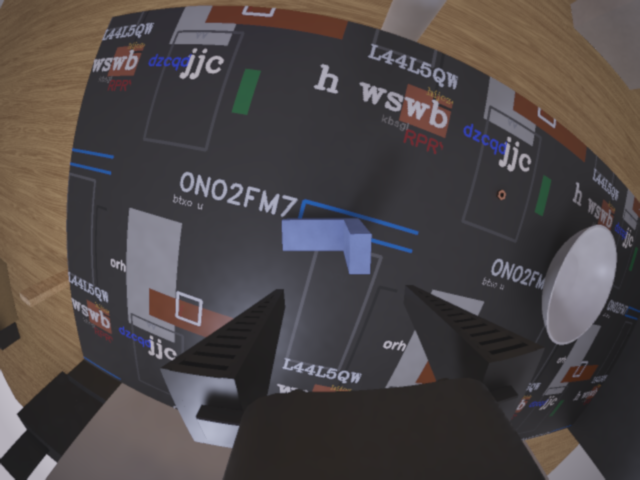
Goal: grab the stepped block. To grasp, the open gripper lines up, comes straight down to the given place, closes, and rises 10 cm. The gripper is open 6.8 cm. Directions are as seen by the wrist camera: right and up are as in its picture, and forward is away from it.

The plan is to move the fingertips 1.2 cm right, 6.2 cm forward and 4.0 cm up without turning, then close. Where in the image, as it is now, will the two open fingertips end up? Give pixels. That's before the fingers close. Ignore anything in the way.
(310, 231) and (396, 229)

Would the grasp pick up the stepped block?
Yes

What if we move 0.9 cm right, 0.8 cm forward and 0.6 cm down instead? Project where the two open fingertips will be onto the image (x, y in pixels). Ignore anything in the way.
(302, 305) and (414, 300)

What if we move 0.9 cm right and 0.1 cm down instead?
(301, 299) and (419, 294)
